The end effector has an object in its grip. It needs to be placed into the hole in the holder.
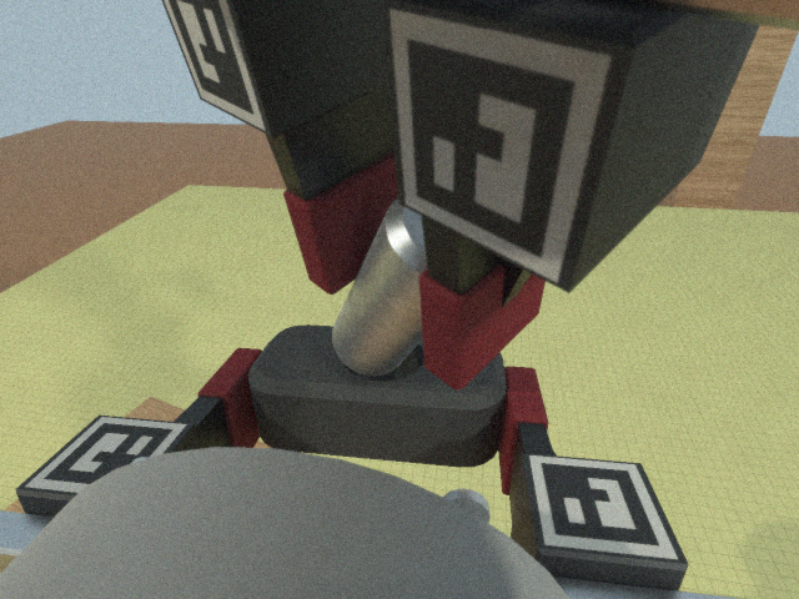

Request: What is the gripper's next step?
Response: Swing the object's back end 17° to the left and 33° further from the camera, pivoting on its tip. Shift the object 3.0 mm to the right and 2.3 mm further from the camera. Then slide it straight in.
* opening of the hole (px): [384, 355]
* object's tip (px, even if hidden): [368, 342]
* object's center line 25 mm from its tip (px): [411, 276]
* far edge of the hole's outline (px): [382, 333]
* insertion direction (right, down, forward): [0.01, 0.88, 0.47]
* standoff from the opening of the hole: 4.9 mm
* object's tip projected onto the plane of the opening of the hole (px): [369, 362]
